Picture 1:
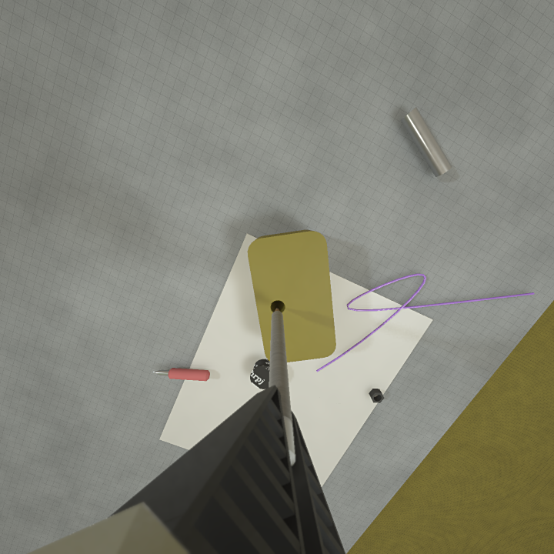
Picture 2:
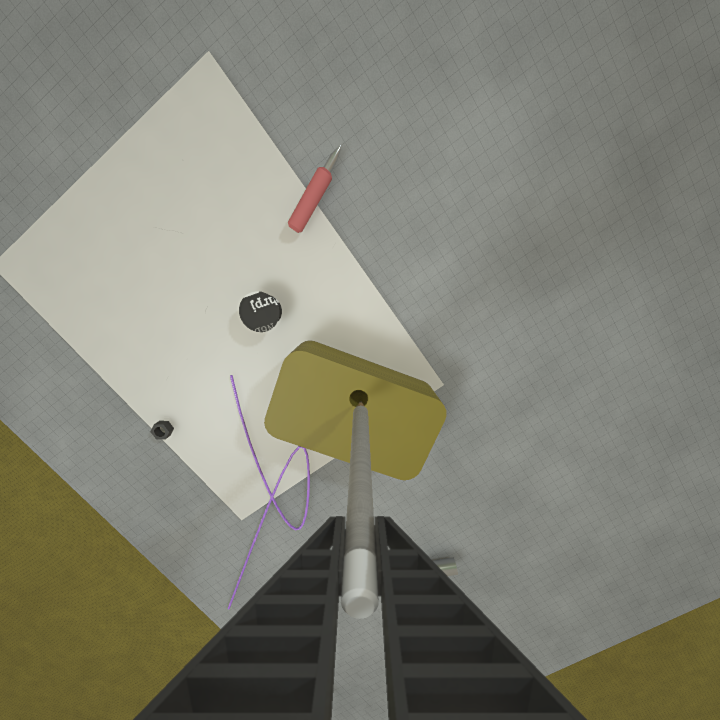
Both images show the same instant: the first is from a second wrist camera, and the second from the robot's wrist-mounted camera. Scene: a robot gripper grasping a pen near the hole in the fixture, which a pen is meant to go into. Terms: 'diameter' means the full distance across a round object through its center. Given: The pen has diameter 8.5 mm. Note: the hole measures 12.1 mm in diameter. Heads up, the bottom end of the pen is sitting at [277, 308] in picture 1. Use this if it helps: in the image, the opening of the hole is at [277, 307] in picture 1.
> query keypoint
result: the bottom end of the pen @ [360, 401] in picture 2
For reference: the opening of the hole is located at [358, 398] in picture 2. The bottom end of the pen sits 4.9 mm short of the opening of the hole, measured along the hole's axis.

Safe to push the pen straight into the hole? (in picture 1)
Yes. It's lined up and straight, so push it straight in.
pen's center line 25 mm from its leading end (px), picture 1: [277, 320]
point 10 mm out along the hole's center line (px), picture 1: [277, 311]
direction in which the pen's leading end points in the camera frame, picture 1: [-0.01, -0.23, 0.97]
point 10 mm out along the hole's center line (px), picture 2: [358, 404]
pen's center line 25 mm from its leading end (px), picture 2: [360, 418]
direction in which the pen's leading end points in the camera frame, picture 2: [0.00, -0.24, 0.97]
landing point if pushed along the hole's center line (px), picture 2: [360, 398]
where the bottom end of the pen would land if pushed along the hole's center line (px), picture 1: [277, 306]
